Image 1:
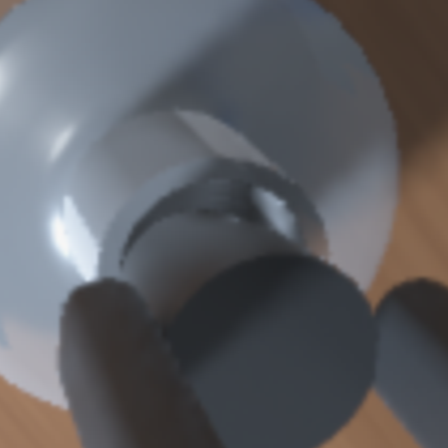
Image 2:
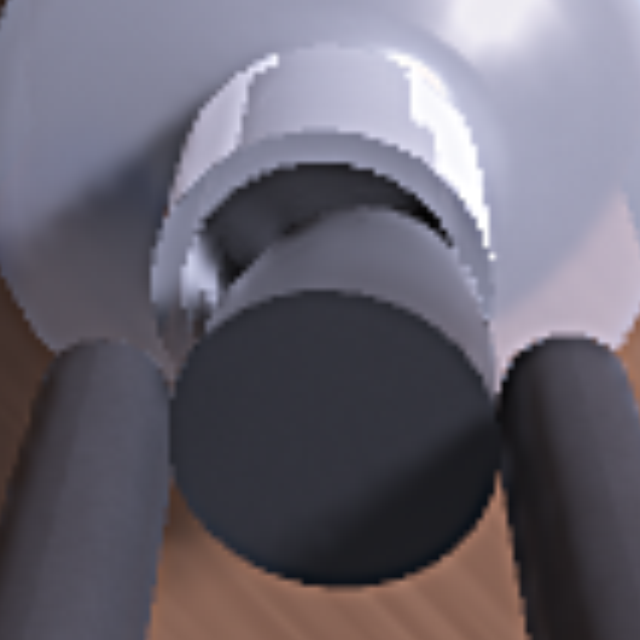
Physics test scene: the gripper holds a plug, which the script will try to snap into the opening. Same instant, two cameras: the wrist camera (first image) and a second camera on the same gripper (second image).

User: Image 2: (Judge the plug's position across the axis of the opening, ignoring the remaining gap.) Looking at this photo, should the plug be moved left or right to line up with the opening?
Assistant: It should be moved left.
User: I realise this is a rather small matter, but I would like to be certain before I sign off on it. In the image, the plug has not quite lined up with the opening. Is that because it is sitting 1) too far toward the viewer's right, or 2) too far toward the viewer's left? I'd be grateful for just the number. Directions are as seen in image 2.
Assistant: 1
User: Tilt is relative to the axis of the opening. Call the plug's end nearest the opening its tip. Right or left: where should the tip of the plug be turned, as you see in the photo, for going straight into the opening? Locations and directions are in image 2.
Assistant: left
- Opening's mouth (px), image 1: (213,270)
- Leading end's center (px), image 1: (192,283)
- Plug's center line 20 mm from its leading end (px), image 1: (259,351)
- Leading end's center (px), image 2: (364,311)
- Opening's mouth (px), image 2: (322,292)
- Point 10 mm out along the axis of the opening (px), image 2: (319,344)
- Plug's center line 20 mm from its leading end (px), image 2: (336,427)
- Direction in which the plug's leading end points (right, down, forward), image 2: [0.09, -0.39, 0.92]
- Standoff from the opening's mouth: 0.0040 m
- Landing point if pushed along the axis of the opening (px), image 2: (365,291)
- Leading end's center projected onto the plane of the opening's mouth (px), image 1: (183,271)
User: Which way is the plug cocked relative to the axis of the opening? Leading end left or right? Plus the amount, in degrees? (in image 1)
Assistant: Left, 5.5 degrees
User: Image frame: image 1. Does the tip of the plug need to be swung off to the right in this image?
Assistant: Yes.
